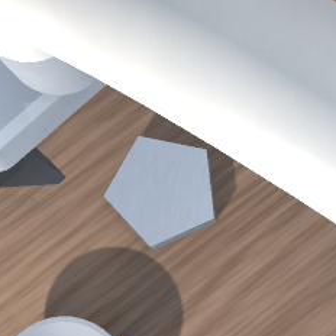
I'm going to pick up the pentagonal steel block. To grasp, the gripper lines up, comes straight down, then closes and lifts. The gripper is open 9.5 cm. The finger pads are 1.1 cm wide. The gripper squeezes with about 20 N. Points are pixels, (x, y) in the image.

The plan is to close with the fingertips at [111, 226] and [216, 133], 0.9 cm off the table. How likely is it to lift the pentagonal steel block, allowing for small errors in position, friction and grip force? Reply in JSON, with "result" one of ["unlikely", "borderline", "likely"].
{"result": "borderline"}
